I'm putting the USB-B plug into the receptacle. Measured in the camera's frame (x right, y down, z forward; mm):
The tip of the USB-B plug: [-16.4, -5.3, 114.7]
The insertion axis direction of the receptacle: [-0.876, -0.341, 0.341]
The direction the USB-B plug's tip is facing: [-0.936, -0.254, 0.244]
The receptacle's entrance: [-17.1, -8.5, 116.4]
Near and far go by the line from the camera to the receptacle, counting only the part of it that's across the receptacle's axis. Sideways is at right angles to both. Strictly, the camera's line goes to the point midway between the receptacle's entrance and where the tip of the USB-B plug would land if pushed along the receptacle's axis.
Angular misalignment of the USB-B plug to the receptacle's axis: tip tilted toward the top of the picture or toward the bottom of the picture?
down

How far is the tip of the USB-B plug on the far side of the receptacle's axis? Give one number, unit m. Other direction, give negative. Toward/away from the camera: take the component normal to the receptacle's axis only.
-0.0009

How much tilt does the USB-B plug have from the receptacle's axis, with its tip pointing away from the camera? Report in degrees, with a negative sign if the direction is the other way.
-6

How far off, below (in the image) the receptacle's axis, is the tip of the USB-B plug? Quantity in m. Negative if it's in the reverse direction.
0.0027
